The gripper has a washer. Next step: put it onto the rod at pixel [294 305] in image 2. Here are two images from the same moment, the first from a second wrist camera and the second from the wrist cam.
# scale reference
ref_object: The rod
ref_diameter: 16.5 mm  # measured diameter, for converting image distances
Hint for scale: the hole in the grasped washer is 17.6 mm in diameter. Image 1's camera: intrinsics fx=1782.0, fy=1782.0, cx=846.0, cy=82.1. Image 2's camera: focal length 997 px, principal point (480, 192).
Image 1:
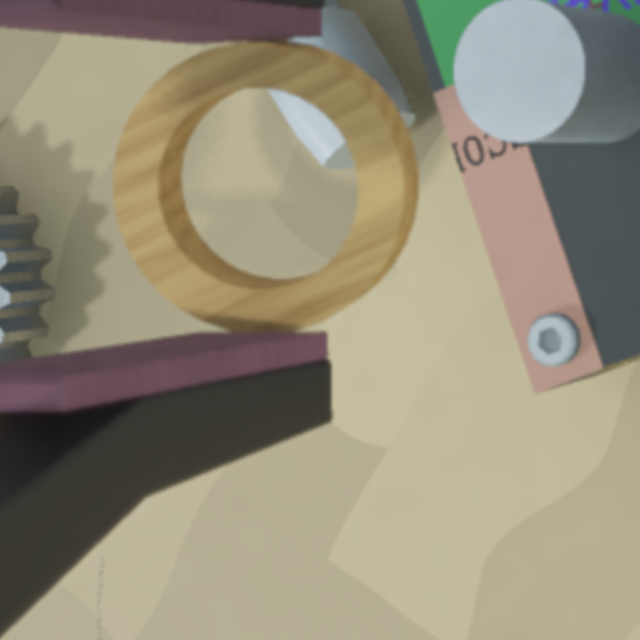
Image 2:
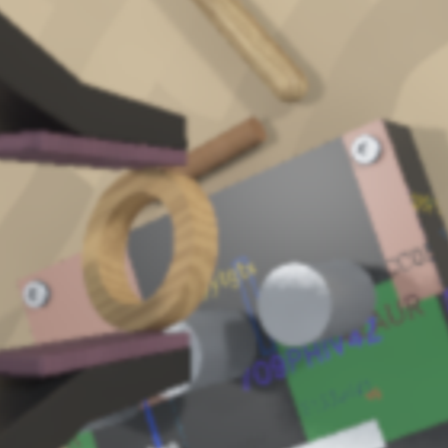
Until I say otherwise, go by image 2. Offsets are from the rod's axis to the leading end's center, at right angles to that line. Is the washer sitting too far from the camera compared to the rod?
No

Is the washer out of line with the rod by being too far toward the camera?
Yes

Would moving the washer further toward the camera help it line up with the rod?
No

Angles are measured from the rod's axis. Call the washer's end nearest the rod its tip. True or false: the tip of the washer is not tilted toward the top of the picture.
True

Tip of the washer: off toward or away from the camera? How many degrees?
Toward, 14°

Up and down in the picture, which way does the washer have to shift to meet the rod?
Down
